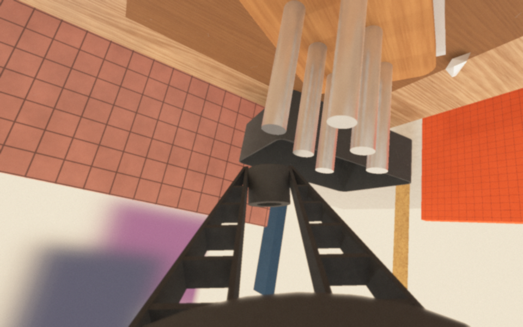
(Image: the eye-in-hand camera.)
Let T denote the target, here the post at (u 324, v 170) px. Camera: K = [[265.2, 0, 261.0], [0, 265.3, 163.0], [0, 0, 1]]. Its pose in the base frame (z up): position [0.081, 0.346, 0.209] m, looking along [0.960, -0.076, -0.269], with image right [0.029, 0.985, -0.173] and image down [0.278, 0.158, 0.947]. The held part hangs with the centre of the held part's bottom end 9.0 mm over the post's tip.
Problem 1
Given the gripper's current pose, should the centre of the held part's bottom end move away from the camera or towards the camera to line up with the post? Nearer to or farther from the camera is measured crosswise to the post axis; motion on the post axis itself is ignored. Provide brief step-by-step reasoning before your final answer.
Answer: Leading end at (268, 169), post at (324, 170)
Gap along the axis ≈ 9.0 mm
Pushed straight on, it lands at (270, 154)
Its miss has a component of 8.3 px towards the camera
Scale that way ≈ 0.48 px/mm
Offset = 8.3 / 0.48 = 17.3 mm
Final answer: away
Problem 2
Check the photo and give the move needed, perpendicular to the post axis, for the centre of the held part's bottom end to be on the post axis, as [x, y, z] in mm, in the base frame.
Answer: [15.3, 34.6, 0.0]
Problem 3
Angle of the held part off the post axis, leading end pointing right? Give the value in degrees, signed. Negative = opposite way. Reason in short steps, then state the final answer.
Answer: Leading end at (268, 169)
20 mm back along its center line: (269, 203)
If it were straight, that would be at (262, 203)
The difference has a component of 6.7 px right
At about 1.77 px/mm, that's 6.7 / 1.77 = 3.8 mm
Its rear end leans asin(3.8 / 20) = 11° that way, so its leading end points left
Final answer: -11
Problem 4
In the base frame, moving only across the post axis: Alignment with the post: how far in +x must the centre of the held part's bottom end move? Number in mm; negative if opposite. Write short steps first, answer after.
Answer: Move right ≈ 33.6 mm, along [-0.06, 1.00, 0.00]
Move away from the camera ≈ 17.5 mm, along [1.00, 0.06, 0.00]
x: 33.6 × -0.06 + 17.5 × 1.0 = 15.5 mm
Final answer: +15.5
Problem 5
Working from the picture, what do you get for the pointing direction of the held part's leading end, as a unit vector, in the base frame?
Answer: [0.01, -0.19, -0.98]
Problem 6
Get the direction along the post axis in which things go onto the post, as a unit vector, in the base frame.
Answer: [0.00, 0.00, -1.00]
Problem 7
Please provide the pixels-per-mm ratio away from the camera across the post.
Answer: 0.5
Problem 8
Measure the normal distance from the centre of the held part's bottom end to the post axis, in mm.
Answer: 37.8 mm
